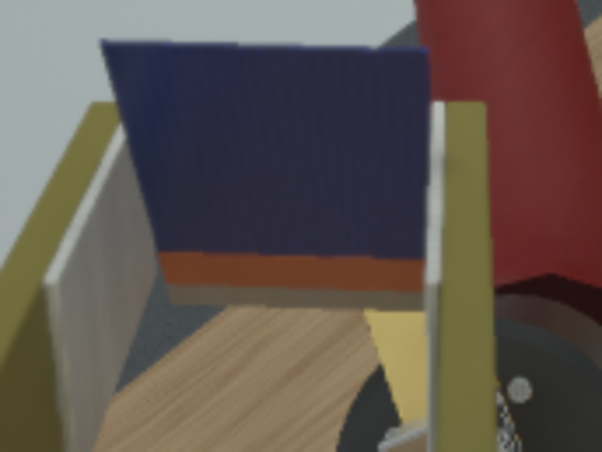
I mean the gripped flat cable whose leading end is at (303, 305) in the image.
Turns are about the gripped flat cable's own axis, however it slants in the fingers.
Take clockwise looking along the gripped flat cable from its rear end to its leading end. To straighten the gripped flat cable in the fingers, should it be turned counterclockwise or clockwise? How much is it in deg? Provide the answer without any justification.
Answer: 1.9 degrees counterclockwise
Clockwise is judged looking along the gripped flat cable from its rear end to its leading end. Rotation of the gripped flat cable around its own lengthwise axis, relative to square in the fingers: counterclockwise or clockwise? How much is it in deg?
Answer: 1.9 degrees clockwise
